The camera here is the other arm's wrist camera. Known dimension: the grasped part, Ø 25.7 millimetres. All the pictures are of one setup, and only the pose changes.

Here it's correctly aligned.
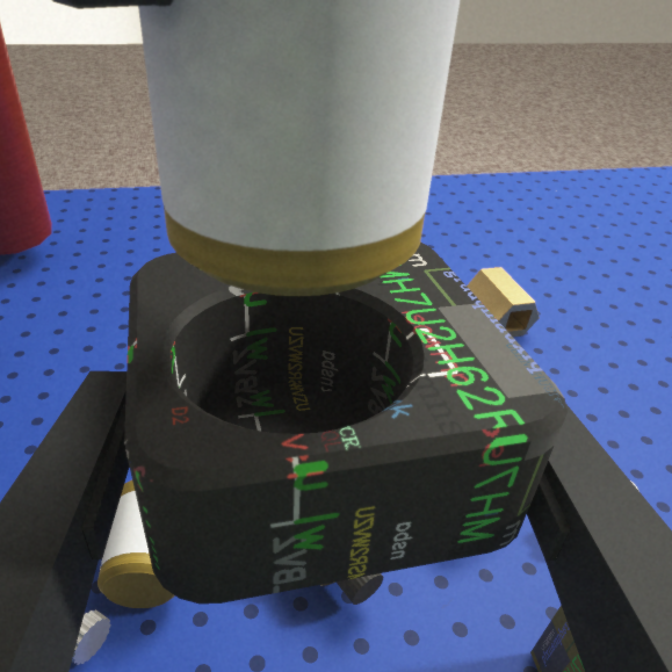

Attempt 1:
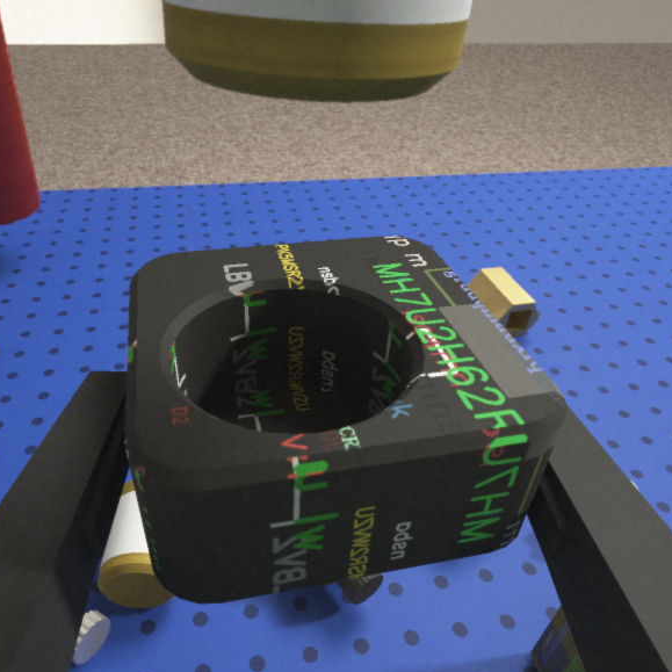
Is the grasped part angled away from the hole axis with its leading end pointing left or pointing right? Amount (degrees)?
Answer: Left, 2 degrees
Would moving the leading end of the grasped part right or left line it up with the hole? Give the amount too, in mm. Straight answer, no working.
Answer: Left, 1.2 mm

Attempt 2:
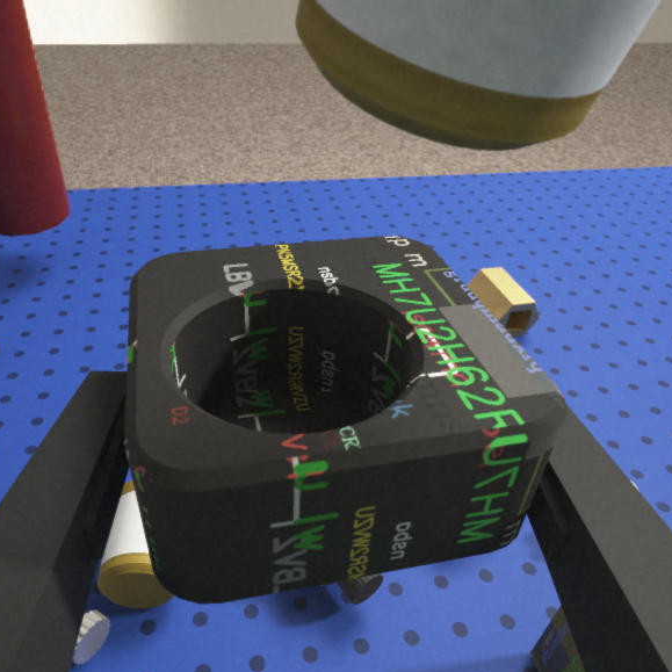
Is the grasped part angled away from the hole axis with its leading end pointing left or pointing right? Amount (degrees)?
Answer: Left, 13 degrees
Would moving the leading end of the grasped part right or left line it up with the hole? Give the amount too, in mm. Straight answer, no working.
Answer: Left, 11.9 mm
